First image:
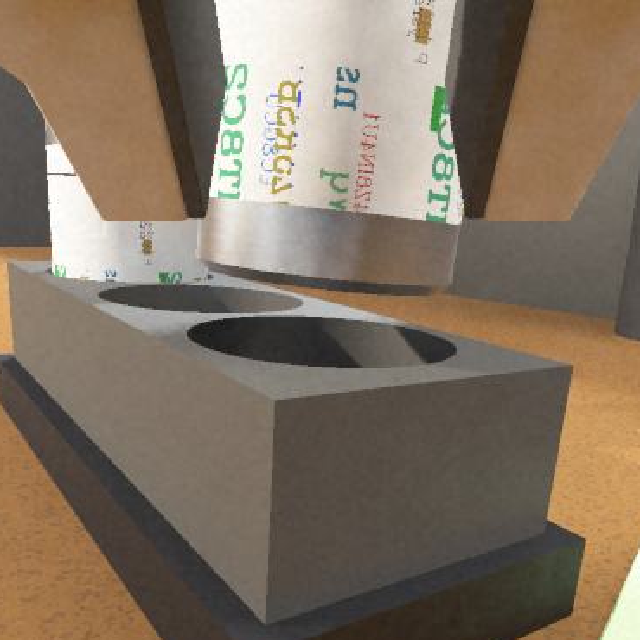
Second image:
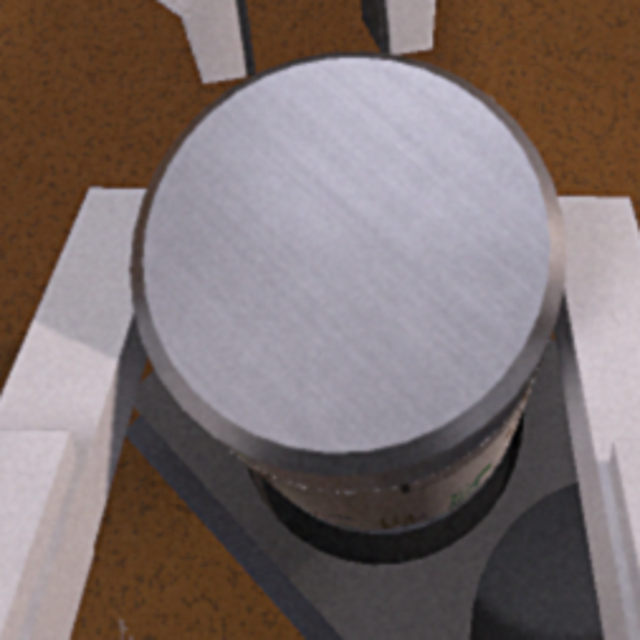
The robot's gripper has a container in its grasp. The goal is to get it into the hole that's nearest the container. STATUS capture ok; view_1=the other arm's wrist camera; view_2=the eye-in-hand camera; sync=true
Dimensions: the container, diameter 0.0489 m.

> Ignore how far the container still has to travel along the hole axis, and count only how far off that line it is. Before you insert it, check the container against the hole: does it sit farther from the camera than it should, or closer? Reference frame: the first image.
Closer

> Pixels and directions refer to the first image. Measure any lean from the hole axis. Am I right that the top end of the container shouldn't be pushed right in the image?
Yes
